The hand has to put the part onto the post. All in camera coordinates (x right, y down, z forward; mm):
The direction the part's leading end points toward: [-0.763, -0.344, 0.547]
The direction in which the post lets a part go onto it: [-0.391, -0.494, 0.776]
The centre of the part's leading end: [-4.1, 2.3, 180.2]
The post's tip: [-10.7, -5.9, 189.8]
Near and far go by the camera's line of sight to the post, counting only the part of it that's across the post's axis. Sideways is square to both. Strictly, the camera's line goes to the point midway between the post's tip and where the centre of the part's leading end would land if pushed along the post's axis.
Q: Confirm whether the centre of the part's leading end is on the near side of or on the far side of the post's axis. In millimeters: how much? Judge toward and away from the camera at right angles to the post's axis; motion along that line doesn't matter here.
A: far side, 2 mm
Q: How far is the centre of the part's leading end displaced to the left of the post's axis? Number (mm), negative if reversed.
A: 0
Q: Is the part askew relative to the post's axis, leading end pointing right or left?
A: left
